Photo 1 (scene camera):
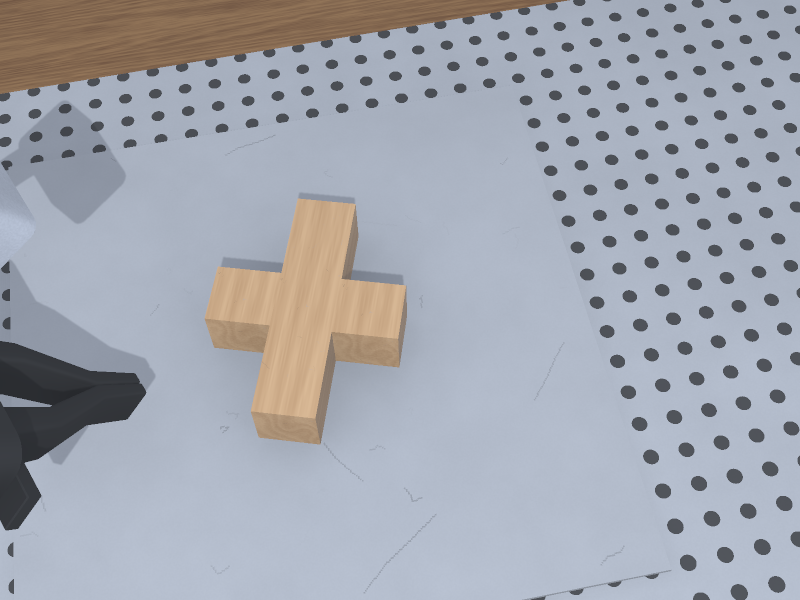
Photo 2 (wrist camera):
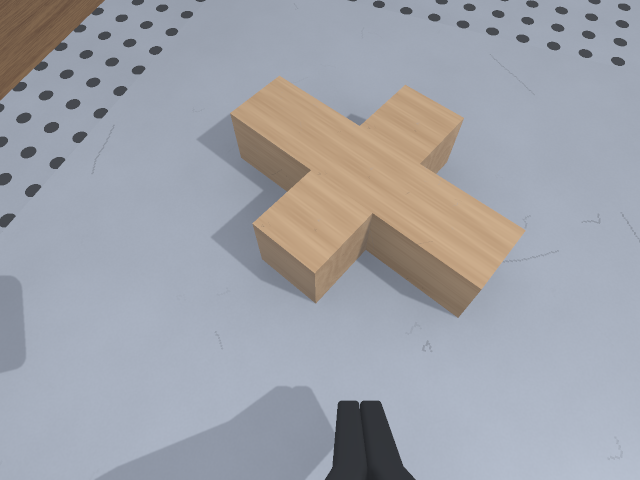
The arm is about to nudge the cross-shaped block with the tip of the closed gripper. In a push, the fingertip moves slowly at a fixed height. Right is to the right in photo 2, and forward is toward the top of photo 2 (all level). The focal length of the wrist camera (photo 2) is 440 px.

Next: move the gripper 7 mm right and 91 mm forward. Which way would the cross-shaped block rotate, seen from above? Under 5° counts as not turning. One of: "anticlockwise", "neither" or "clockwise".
neither
